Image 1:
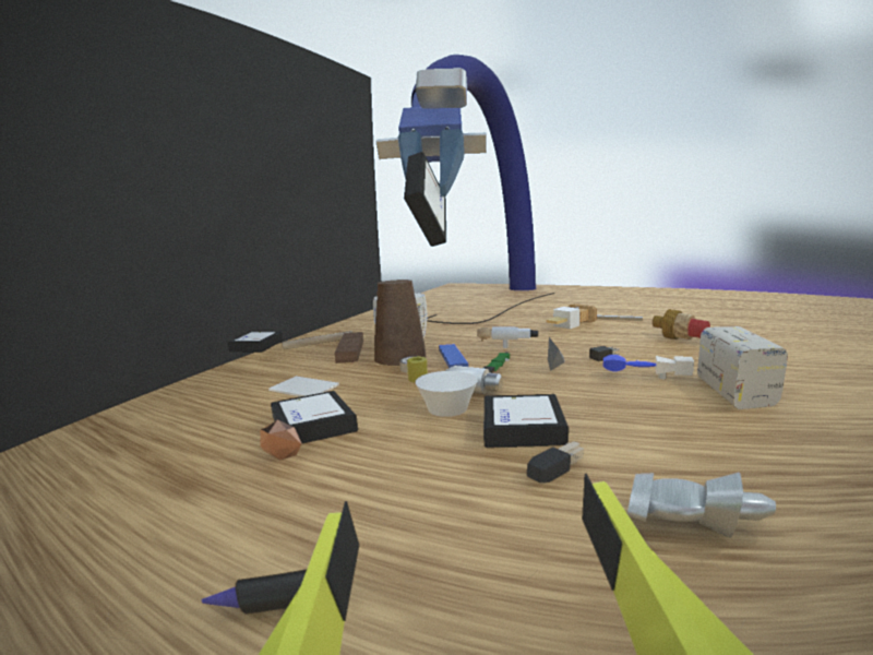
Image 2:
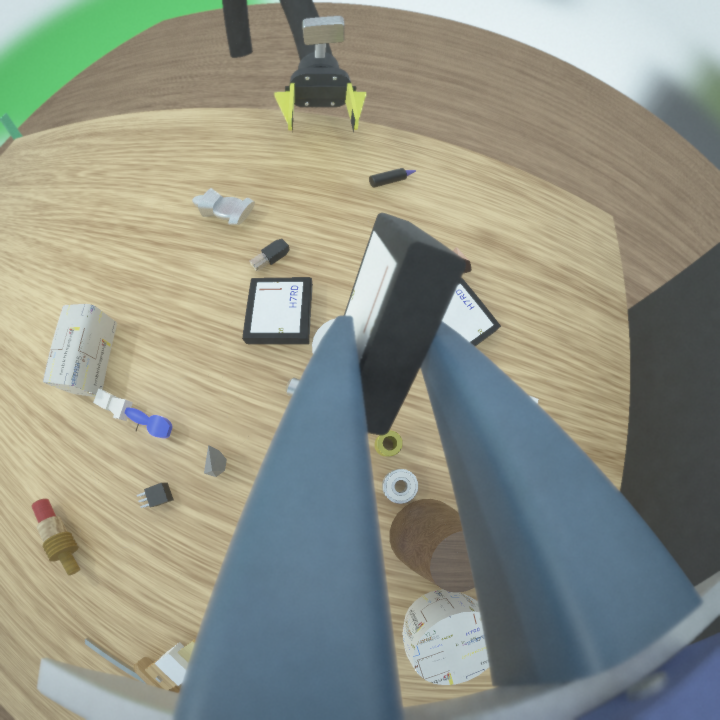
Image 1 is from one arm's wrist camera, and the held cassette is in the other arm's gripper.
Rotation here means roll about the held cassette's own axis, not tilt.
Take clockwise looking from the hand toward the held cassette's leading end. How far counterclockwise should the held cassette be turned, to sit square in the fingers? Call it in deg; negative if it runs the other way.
17
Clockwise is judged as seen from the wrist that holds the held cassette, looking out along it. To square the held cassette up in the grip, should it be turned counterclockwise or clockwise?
counterclockwise
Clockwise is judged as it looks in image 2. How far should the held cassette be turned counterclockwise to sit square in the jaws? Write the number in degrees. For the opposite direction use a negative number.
17
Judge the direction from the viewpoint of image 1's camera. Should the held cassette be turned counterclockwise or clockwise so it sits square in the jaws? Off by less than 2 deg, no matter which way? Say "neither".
clockwise
